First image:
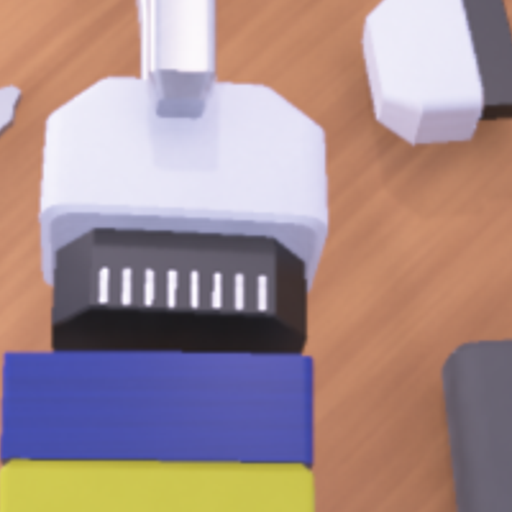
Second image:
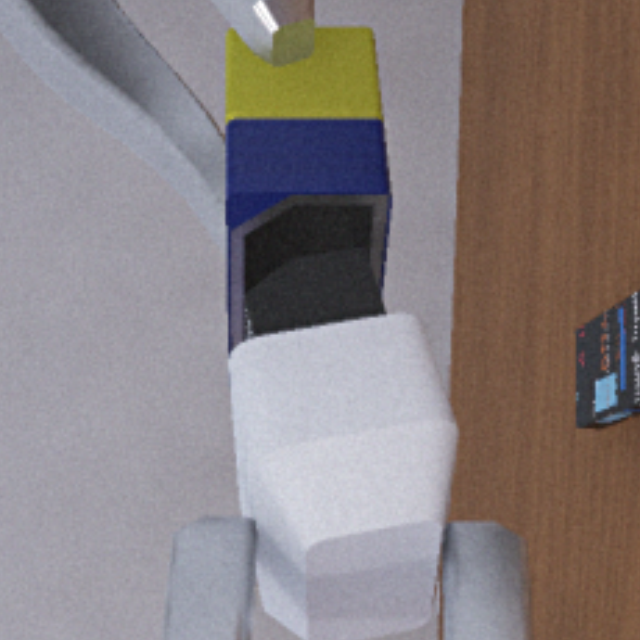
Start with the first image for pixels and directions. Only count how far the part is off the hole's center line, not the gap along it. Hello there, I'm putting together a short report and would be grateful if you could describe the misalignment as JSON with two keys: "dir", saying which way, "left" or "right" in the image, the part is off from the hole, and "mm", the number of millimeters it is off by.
{"dir": "right", "mm": 1.9}

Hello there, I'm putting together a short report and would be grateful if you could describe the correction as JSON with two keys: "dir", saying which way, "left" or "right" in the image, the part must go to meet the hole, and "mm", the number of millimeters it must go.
{"dir": "left", "mm": 1.9}

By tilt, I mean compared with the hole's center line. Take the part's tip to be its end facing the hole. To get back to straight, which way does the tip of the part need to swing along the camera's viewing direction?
Away from the camera
